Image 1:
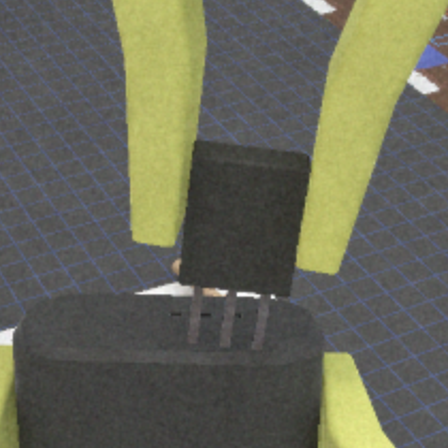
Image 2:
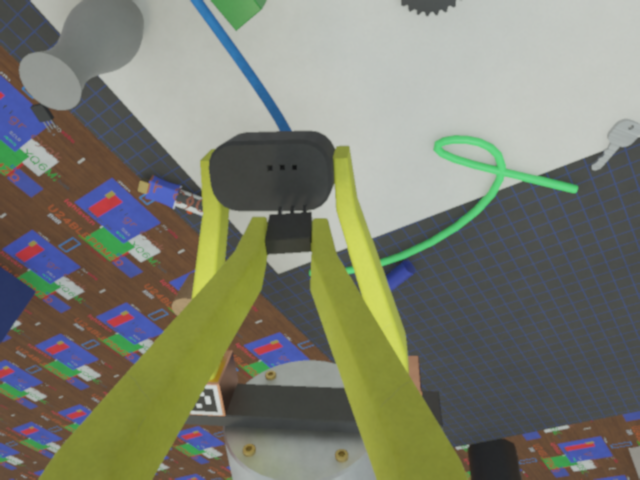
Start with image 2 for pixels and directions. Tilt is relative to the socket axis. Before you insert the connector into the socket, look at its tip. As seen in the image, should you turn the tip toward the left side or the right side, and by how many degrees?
The right side, 7 degrees
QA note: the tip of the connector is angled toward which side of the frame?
Left
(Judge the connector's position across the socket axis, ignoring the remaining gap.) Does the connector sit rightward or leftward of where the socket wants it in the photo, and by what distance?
Rightward, 2.9 mm
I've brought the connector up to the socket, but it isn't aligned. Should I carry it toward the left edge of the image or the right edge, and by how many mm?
The left edge, 2.9 mm
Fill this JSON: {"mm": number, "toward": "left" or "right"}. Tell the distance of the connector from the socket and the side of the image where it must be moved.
{"mm": 2.9, "toward": "left"}
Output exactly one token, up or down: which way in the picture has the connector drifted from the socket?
down
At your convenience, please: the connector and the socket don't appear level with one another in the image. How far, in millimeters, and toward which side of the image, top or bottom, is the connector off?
Toward the bottom, 11.2 mm
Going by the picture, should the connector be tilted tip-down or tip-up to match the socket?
tip-down
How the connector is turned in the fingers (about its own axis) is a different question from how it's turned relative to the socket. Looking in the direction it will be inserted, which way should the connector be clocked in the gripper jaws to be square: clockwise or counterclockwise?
Clockwise
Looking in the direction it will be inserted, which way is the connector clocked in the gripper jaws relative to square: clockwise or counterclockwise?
Counterclockwise
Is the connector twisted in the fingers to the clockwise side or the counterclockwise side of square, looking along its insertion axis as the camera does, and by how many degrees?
the counterclockwise side, 6 degrees
